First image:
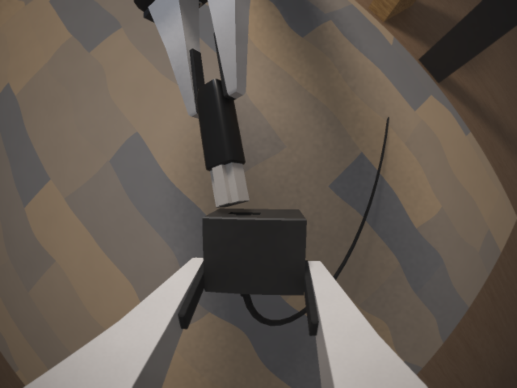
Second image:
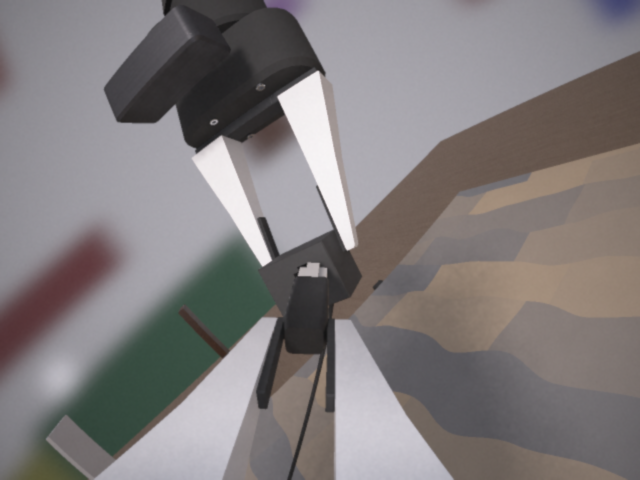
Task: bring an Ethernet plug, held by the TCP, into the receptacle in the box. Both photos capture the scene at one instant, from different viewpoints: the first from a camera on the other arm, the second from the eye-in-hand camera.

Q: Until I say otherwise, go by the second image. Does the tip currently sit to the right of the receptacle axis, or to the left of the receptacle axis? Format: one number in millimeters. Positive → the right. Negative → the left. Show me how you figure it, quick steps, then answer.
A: Tip at (313, 274), receptacle at (307, 276)
Gap along the axis ≈ 3.4 mm
Pushed straight in, it lands at (316, 271)
Its miss has a component of 8.3 px to the right
Scale that way ≈ 2.13 px/mm
Offset = 8.3 / 2.13 = 3.9 mm
Final answer: 3.9
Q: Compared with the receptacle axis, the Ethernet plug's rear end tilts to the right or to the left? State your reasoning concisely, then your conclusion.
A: Tip at (313, 274)
50 mm back along its center line: (304, 338)
If it were straight, that would be at (261, 327)
The difference has a component of 40.9 px to the right
At about 3.08 px/mm, that's 40.9 / 3.08 = 13.3 mm
Its rear end leans asin(13.3 / 50) = 15° that way, so its tip points to the left
Final answer: right
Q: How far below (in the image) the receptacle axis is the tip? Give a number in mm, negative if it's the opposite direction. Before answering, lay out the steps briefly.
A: Tip at (313, 274), receptacle at (307, 276)
Gap along the axis ≈ 3.4 mm
Pushed straight in, it lands at (316, 271)
Its miss has a component of 5.4 px toward the top of the picture
Scale that way ≈ 2.1 px/mm
Offset = 5.4 / 2.1 = 2.6 mm
Final answer: -2.6
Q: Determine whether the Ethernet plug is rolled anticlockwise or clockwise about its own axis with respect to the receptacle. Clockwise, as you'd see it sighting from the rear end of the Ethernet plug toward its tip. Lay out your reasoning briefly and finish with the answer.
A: Across its tip, its midline runs from (300, 274) to (326, 274)
Matched to the receptacle, that would run from (302, 280) to (325, 268)
So it's rolled about 29° clockwise
Final answer: clockwise
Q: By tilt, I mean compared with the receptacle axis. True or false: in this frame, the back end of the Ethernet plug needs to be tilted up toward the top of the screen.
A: True
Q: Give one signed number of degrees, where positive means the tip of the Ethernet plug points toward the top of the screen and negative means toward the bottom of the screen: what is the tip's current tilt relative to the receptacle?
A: 3
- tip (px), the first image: (232, 204)
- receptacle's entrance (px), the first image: (244, 213)
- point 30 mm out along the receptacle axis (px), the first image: (245, 135)
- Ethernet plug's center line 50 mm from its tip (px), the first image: (213, 90)
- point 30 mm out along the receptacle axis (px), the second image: (280, 303)
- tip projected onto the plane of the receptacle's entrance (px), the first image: (232, 213)
